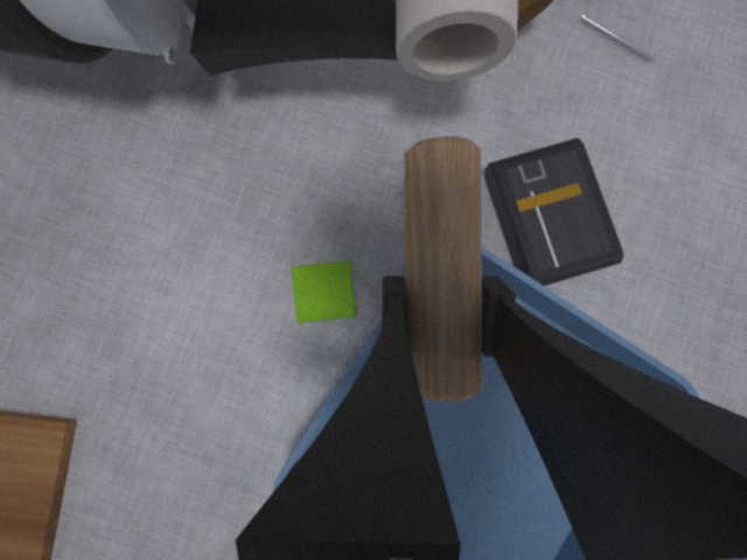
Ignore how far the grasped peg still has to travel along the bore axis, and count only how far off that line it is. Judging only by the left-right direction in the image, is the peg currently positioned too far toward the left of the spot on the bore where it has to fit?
Yes

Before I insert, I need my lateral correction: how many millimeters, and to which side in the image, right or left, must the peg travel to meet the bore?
3.6 mm, right

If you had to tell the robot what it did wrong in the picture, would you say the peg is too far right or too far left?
I'd say it's too far left.
